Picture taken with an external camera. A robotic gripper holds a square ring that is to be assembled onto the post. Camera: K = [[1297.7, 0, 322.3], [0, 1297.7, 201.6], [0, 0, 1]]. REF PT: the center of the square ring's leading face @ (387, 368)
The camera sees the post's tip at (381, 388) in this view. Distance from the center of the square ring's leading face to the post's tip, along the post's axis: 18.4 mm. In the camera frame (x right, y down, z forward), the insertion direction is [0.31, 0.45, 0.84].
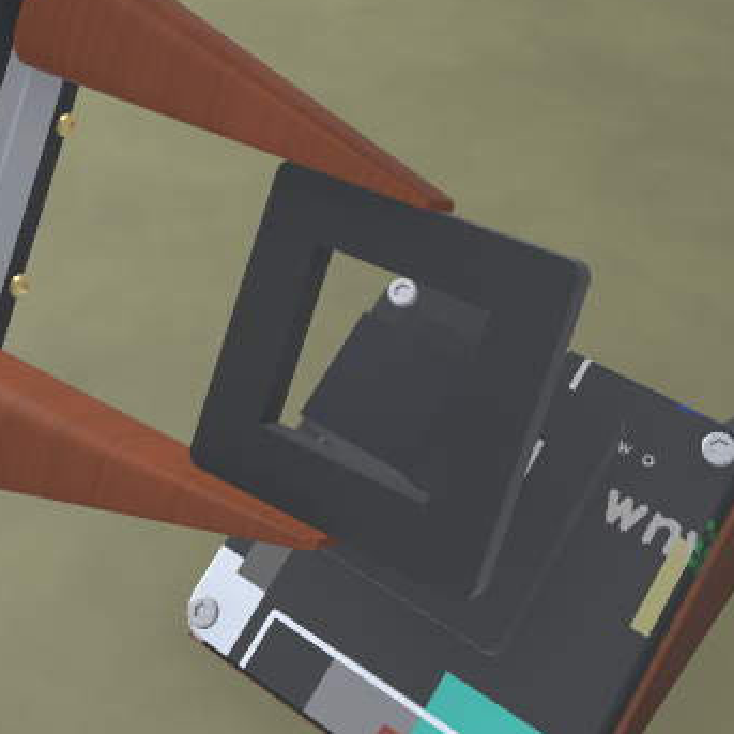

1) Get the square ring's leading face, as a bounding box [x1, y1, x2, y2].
[206, 159, 596, 599]
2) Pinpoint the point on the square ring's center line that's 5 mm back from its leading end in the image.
(373, 370)
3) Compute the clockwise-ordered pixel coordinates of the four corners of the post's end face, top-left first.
(364, 310), (465, 363), (400, 471), (299, 413)
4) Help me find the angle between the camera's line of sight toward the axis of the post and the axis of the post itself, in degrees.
25°
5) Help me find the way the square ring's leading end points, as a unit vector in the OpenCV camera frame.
[0.48, 0.06, 0.88]
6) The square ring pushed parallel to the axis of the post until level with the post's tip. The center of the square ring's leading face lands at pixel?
(415, 405)
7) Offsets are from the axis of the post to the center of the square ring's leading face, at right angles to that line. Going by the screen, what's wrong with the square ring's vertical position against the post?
It's low
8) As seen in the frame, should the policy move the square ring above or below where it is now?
Above
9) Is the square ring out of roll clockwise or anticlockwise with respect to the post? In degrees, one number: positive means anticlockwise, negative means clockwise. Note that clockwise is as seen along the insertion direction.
4
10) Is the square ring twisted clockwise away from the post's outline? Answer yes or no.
No
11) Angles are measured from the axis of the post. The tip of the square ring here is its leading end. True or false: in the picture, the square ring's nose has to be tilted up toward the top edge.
False
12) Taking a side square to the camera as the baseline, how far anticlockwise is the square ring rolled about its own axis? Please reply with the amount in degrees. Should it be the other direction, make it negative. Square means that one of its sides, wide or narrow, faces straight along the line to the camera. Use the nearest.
-27
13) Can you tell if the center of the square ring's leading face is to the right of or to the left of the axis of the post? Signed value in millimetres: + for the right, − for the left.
6.0
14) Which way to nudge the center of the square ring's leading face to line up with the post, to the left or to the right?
Left
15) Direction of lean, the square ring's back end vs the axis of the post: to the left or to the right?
Left
